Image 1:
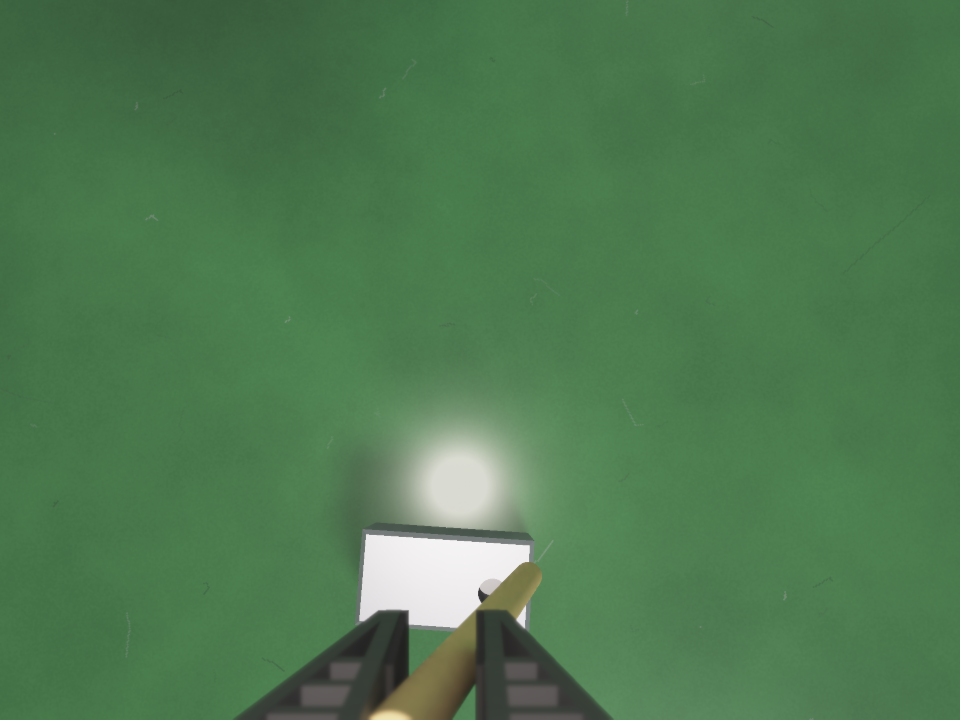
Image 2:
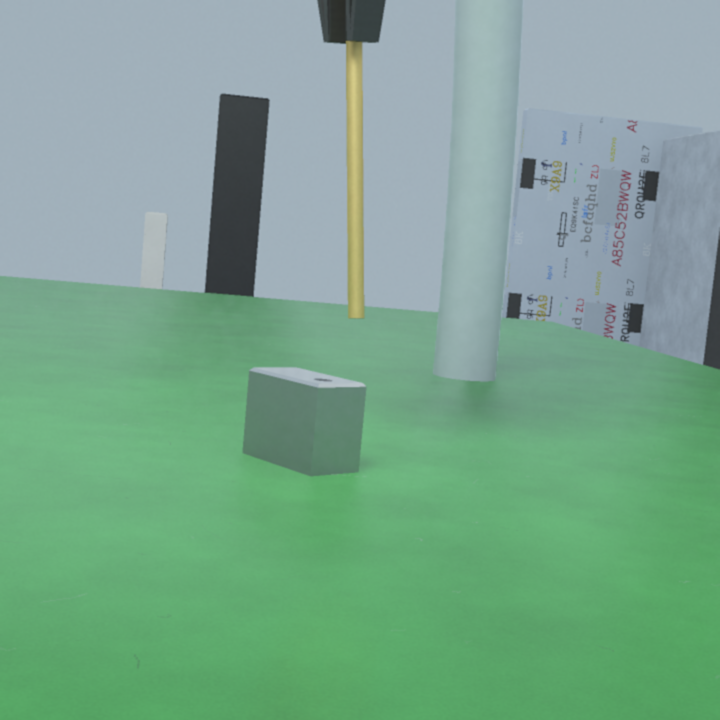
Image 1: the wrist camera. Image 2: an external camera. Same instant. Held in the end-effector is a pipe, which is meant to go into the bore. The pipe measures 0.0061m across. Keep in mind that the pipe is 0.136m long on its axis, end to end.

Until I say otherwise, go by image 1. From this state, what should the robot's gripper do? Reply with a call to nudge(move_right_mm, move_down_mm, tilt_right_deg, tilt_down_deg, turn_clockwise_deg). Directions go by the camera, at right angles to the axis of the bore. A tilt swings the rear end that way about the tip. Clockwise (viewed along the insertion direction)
nudge(-7.6, 6.7, 8, 0, 0)
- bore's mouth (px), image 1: [492, 593]
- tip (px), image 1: [528, 575]
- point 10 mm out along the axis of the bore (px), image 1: [493, 598]
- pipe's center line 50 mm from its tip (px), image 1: [503, 607]
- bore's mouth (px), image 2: [323, 379]
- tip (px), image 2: [356, 318]
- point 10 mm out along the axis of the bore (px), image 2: [325, 353]
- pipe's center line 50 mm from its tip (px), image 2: [355, 182]
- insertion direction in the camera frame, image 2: [-0.09, 0.99, 0.10]
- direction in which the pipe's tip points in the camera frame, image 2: [0.01, 1.00, 0.01]
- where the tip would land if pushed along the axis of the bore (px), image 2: [350, 382]
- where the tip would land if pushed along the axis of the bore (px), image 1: [523, 565]
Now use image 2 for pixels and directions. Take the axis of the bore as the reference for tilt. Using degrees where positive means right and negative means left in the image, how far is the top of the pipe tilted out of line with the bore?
-5.6°
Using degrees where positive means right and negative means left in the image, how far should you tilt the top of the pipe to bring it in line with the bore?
5.6°
